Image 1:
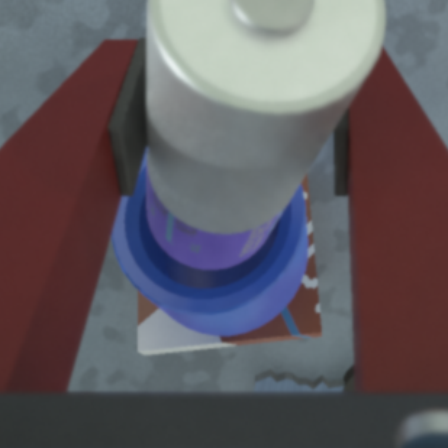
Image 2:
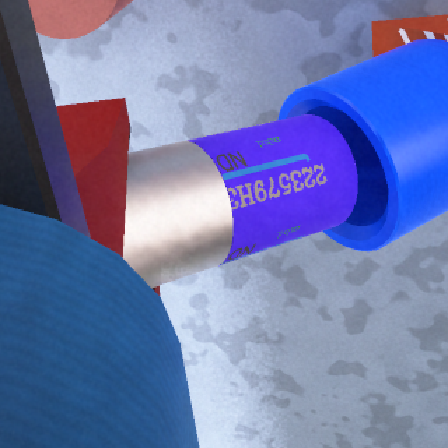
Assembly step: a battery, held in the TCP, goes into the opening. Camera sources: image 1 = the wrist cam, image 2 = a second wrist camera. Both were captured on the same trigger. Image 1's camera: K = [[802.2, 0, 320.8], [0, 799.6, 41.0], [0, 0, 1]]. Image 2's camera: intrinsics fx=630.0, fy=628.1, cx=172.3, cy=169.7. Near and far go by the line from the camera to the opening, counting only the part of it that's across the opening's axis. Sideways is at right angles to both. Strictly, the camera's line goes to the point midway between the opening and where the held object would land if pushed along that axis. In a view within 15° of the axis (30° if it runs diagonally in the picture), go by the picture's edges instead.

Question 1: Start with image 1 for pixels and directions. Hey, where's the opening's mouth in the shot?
[208, 213]

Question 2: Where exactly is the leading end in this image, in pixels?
[212, 204]

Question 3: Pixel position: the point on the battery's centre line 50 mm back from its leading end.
[245, 88]

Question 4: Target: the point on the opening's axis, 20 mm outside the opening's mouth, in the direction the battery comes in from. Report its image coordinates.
[190, 178]

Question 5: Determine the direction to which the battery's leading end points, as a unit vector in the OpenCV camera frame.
[-0.19, 0.43, 0.88]

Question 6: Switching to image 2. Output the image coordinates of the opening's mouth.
[330, 171]

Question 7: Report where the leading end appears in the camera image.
[316, 171]

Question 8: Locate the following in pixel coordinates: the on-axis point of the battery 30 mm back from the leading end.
[173, 210]

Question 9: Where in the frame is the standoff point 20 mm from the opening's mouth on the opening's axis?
[241, 214]

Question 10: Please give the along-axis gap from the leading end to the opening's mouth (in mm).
3 mm

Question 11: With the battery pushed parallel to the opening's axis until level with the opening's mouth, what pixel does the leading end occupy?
[328, 165]

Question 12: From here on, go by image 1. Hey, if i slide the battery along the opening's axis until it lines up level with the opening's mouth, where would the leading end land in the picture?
[214, 209]

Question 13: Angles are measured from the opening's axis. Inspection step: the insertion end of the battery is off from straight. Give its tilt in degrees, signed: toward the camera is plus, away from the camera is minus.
-6°

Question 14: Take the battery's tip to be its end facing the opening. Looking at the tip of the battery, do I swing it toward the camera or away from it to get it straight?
Toward

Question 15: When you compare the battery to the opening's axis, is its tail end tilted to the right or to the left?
right

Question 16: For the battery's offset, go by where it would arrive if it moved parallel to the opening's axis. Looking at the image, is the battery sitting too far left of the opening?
No

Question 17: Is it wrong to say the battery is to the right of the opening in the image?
No

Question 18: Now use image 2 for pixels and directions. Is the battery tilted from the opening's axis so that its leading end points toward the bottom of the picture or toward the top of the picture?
down

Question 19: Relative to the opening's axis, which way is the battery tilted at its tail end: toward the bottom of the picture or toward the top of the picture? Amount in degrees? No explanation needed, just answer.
up, 8°
